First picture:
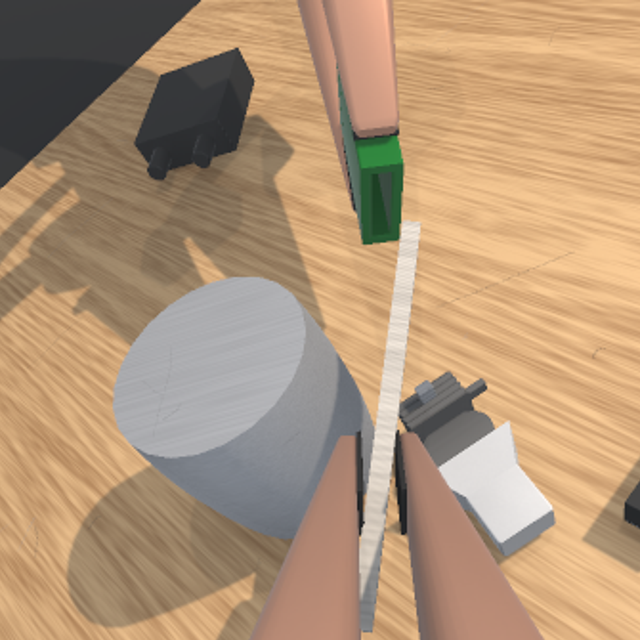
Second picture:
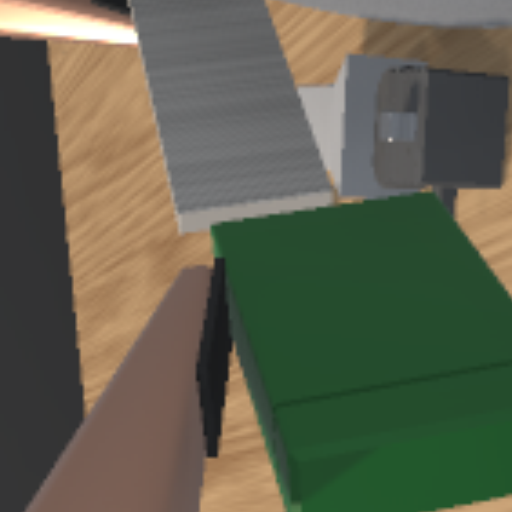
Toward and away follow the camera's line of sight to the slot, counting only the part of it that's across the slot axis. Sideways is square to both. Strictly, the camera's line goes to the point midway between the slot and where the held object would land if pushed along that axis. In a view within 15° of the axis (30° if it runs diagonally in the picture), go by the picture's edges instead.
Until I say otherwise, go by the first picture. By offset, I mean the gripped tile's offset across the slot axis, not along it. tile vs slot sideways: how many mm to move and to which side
4.5 mm, left

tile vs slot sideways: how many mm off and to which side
4.5 mm, right

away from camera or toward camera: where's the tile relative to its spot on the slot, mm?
toward camera, 4.8 mm

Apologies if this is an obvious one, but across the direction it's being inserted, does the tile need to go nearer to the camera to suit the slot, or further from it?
further

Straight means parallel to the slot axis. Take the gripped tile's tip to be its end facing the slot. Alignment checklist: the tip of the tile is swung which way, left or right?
right

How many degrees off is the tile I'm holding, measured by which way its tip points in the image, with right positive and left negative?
16°

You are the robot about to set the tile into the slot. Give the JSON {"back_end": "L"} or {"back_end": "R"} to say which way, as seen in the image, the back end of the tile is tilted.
{"back_end": "L"}
